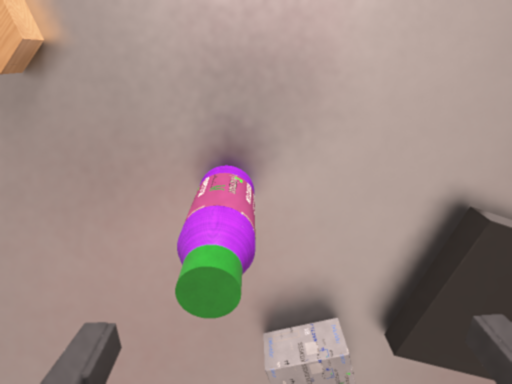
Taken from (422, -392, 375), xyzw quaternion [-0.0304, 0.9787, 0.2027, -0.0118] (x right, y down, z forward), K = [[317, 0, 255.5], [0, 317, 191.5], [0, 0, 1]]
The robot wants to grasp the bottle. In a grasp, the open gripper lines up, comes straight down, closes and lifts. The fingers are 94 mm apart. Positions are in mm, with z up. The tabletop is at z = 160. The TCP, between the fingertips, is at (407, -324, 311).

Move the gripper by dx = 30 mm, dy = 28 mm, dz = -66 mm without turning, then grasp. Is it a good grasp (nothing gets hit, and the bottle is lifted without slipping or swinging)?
Yes.
